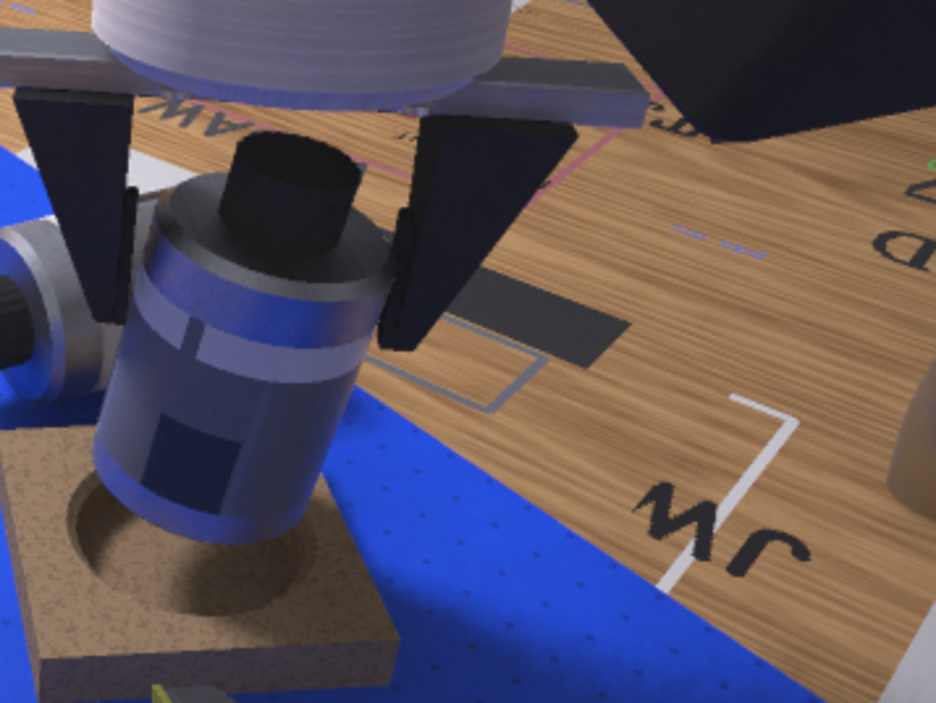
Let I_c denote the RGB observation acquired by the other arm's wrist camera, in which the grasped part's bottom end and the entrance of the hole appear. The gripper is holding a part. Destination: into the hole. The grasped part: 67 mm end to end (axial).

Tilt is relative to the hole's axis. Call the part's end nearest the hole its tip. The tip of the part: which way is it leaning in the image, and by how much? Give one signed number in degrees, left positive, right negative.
8°
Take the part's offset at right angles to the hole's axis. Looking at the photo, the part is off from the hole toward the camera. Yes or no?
No
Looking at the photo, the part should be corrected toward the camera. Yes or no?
Yes
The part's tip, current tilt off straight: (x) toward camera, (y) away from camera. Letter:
x
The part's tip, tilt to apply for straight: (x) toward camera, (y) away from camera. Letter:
y
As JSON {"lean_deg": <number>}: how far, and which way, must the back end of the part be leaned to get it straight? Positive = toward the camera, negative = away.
{"lean_deg": 3}
